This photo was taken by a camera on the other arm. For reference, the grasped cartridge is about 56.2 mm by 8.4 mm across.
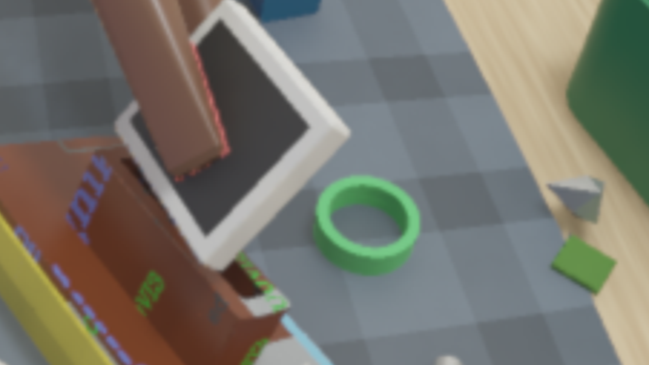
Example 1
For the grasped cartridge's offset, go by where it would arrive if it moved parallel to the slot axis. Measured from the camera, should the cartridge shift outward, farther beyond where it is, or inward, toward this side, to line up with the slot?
Outward
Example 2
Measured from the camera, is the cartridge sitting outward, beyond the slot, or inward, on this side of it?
Inward
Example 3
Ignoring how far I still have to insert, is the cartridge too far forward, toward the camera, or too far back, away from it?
It's too far forward.
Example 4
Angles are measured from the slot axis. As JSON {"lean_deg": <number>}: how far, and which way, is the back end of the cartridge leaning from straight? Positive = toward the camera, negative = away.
{"lean_deg": -14}
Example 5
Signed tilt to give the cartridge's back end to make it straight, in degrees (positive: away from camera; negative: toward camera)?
-14°
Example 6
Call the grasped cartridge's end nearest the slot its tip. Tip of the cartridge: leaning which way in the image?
Left
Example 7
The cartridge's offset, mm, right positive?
-10 mm
